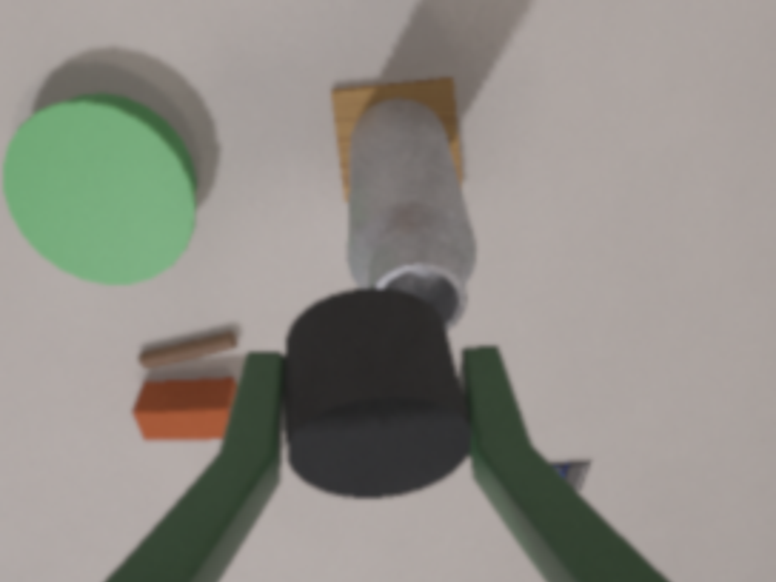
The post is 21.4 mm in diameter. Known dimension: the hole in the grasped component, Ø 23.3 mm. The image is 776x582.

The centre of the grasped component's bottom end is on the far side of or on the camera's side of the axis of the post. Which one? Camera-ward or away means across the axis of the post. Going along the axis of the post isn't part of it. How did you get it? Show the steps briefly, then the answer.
Leading end at (366, 343), post at (418, 303)
Gap along the axis ≈ 37.1 mm
Pushed straight on, it lands at (365, 237)
Its miss has a component of 69.5 px towards the camera
Scale that way ≈ 3.9 px/mm
Offset = 69.5 / 3.9 = 17.8 mm
Answer: Camera's side
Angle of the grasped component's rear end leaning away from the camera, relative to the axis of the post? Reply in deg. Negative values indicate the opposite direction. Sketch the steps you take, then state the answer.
Leading end at (366, 343)
20 mm back along its center line: (378, 436)
If it were straight, that would be at (367, 423)
The difference has a component of 15.9 px away from the camera
At about 4.72 px/mm, that's 15.9 / 4.72 = 3.4 mm
Its rear end leans asin(3.4 / 20) = 10° that way, so its leading end points towards the camera
Answer: +10
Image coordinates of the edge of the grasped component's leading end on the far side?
(371, 392)
